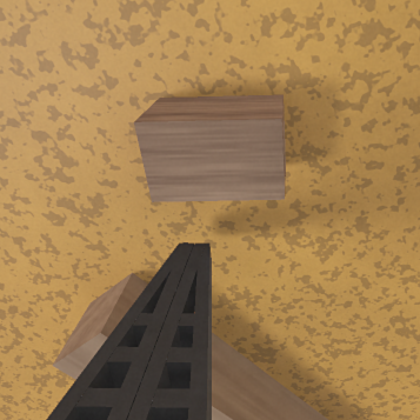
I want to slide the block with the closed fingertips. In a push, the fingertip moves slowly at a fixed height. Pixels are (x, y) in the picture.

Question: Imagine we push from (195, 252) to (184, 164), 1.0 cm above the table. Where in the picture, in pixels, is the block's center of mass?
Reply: (219, 146)

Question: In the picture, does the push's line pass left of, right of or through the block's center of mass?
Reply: Left of it

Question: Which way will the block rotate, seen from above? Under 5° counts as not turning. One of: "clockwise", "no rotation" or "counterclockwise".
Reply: clockwise
